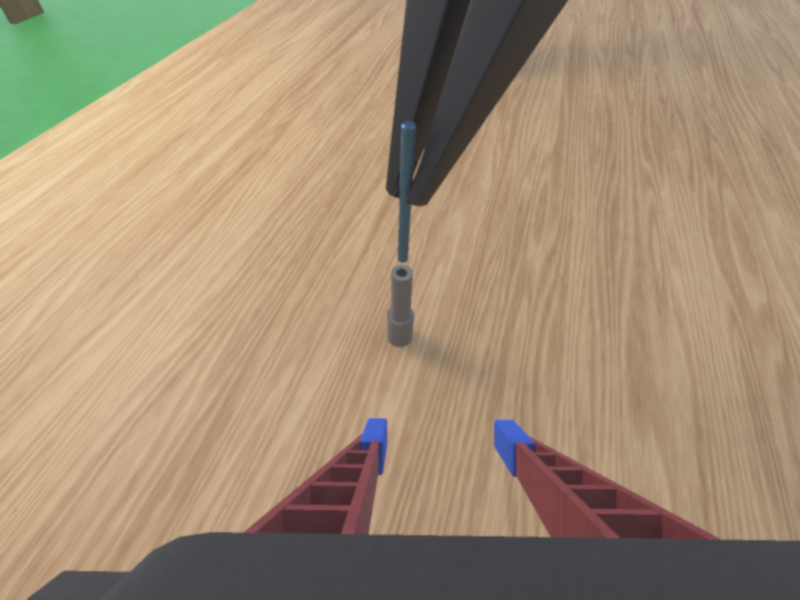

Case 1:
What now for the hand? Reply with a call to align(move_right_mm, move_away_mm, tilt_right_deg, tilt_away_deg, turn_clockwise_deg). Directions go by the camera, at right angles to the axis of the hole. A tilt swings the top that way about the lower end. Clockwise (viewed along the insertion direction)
align(-0.1, 0.1, 0, 0, 0)
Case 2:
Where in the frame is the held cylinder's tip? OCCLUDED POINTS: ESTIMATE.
x=402, y=259
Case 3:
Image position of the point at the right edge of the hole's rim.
x=407, y=272
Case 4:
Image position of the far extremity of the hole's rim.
x=402, y=268
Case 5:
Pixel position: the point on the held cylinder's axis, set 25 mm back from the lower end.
x=404, y=218
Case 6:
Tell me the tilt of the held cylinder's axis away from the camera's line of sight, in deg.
45°
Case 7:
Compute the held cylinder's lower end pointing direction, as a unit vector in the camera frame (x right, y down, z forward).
[-0.03, 0.64, 0.77]
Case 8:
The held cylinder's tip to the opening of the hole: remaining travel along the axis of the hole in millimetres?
8.7 mm
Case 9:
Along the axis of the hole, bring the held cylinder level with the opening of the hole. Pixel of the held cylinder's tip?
x=402, y=272
